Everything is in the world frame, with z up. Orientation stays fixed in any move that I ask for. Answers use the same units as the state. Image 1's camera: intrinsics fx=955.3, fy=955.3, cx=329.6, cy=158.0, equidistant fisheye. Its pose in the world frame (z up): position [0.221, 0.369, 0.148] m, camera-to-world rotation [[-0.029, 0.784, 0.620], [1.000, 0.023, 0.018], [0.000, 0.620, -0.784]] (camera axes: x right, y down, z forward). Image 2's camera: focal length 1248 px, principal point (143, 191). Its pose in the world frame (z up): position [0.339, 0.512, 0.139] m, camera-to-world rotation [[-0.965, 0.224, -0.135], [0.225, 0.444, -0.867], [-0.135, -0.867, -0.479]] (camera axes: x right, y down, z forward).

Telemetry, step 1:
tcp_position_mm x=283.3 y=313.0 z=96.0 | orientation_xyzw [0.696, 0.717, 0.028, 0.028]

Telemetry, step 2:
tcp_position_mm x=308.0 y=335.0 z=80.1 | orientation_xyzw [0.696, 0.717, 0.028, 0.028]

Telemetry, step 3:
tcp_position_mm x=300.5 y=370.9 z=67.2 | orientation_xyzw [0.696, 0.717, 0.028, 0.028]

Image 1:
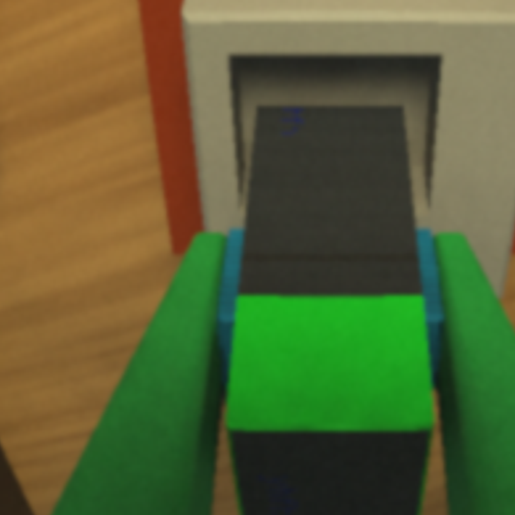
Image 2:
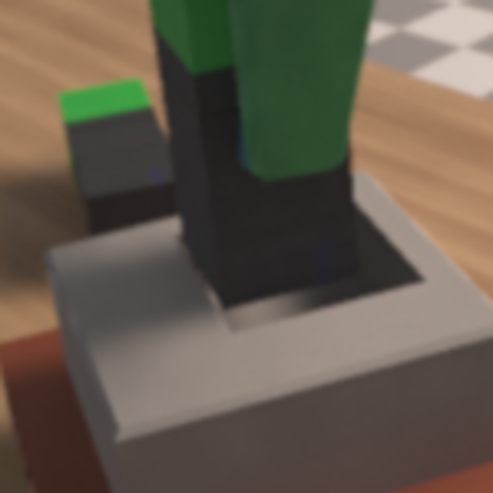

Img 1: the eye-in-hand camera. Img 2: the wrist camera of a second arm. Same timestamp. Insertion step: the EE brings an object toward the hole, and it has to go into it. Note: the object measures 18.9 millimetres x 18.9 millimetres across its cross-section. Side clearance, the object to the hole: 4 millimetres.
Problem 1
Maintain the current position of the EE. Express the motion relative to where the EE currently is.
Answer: x=0.0 y=0.0 z=0.0
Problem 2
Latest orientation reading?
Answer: [0.696, 0.717, 0.028, 0.028]
